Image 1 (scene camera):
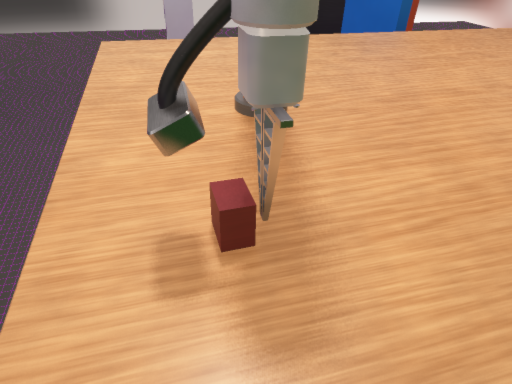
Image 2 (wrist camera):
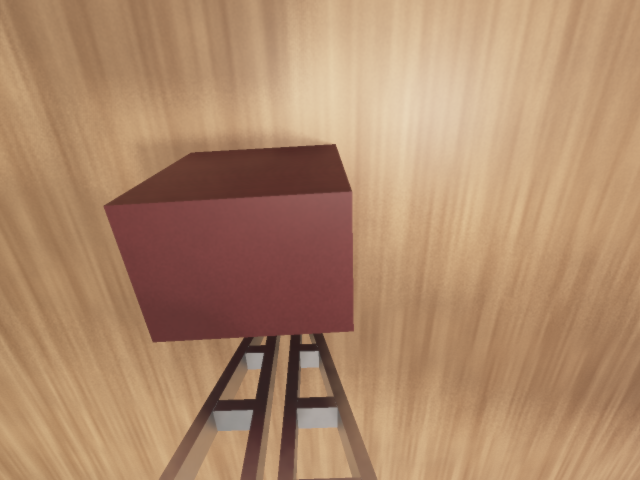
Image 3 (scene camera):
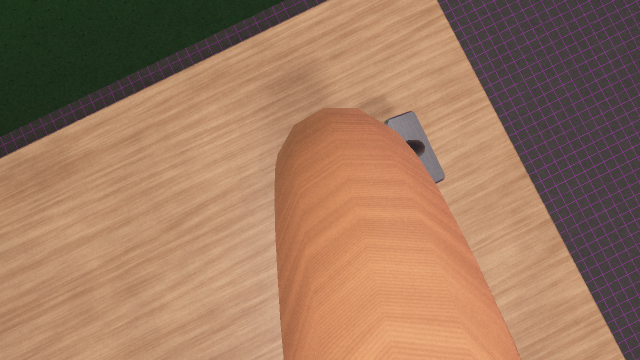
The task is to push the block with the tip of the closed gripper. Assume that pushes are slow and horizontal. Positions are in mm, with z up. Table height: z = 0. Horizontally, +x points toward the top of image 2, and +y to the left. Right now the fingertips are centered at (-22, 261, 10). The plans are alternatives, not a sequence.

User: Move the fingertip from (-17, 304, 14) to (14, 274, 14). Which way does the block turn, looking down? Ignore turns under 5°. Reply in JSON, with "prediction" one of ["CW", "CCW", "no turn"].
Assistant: {"prediction": "CW"}

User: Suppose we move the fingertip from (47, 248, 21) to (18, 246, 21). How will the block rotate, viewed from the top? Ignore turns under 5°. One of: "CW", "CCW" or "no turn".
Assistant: CW

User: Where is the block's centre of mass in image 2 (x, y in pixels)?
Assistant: (259, 227)

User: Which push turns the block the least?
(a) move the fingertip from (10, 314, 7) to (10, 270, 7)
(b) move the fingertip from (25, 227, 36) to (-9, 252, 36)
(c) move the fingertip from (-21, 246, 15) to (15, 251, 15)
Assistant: (a)

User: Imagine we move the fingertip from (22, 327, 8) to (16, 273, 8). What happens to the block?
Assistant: It slides, and turns clockwise by about 20° (seen from above).

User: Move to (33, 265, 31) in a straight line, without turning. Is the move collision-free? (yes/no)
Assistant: no
